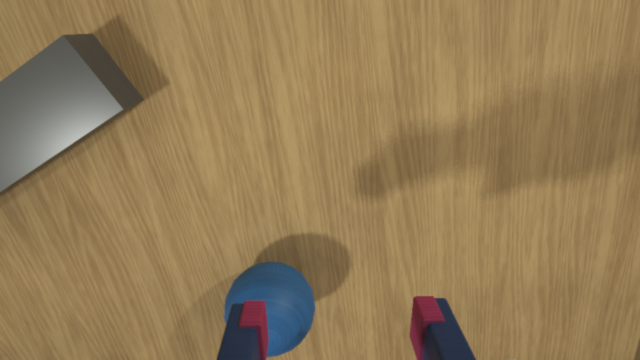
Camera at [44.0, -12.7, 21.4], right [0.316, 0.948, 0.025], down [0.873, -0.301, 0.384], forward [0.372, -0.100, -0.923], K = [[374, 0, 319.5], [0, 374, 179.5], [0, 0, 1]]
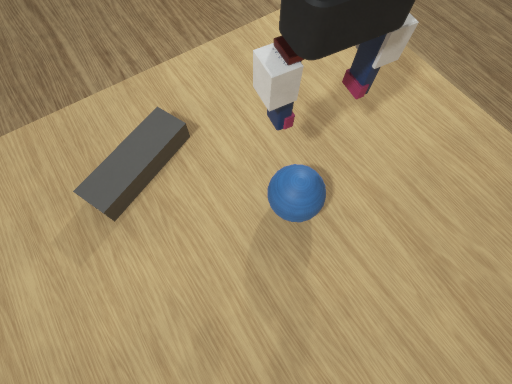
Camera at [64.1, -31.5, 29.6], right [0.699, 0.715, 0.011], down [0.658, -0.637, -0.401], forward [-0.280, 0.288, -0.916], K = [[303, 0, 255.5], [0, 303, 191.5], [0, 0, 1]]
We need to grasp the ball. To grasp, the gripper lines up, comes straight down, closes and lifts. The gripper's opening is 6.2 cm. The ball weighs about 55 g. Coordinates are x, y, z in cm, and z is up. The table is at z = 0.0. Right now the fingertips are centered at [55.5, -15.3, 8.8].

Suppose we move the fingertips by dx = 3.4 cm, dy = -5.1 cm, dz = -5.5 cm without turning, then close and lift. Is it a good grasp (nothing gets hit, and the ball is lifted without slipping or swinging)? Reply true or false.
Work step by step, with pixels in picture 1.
Open fingertips: [219, 317] and [320, 314]
Their height above the table: 3.3 cm
Way in: clear.
The fingers overlap it by 2.3 cm from their tips.
Width at the pads: 5.4 cm
Once gripped, the pads press on it about 10° from head-on.
Weight: about 55 g
Center of mass: [270, 307], 0.2 cm horizontally from the middle of where it's gripped
The pads can hold that.
Answer: true

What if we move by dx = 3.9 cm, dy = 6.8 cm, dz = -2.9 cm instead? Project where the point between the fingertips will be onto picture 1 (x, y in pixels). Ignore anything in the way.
[481, 299]

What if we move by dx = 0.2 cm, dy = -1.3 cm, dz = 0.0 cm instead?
[313, 329]
